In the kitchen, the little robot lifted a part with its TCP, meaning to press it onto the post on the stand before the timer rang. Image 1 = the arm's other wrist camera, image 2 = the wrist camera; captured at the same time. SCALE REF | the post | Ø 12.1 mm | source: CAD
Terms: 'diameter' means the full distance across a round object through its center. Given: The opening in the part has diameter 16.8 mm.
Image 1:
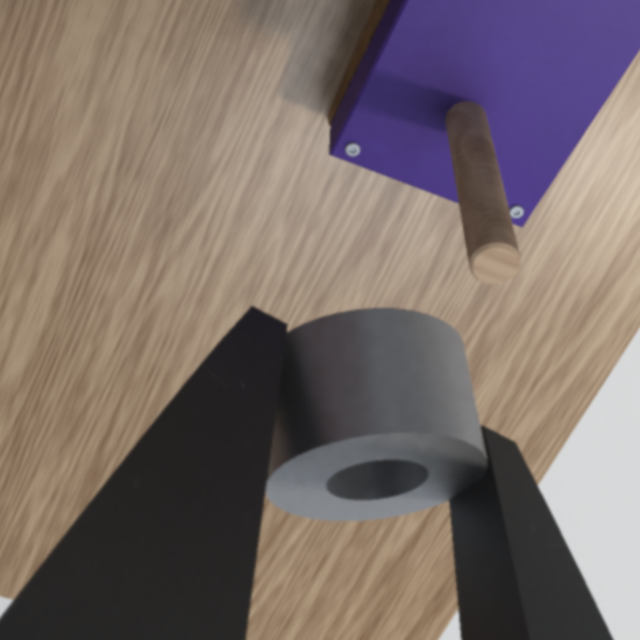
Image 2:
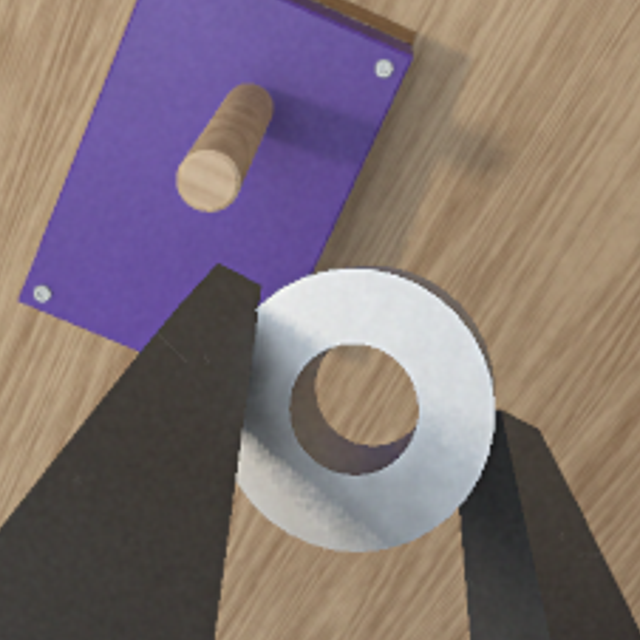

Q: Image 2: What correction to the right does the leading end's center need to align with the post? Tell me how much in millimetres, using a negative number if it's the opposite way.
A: -34.3

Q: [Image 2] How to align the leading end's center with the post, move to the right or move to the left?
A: Left

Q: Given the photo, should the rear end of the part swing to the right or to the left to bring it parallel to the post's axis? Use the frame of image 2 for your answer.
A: Right

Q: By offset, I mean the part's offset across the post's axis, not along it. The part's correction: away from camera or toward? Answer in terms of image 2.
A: Toward the camera.

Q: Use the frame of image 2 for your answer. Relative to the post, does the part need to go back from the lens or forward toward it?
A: Forward toward the lens, 9.6 mm.

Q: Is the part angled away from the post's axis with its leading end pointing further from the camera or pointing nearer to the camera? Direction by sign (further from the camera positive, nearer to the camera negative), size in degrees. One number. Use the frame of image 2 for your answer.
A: +16

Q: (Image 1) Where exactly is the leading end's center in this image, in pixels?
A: (362, 361)

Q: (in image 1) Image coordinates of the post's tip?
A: (495, 265)

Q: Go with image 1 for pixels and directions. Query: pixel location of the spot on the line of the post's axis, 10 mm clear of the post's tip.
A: (501, 293)

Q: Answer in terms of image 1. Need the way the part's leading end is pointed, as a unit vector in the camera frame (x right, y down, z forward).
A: [-0.12, -0.80, 0.59]

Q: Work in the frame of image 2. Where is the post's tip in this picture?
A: (207, 182)

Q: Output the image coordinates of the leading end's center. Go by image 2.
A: (371, 388)

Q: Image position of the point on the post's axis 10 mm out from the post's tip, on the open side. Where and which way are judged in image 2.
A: (199, 196)

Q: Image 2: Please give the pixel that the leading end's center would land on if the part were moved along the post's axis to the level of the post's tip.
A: (373, 272)

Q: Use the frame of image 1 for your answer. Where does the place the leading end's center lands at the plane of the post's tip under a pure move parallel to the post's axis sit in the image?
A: (360, 203)
